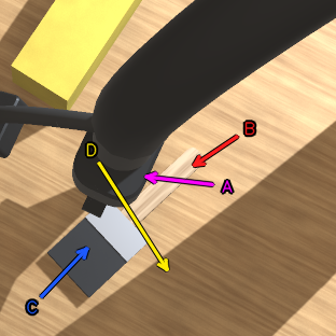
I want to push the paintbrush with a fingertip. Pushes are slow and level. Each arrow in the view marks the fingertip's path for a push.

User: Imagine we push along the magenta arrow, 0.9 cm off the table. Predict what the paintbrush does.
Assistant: It slides, and turns counterclockwise by about 20° (seen from above).
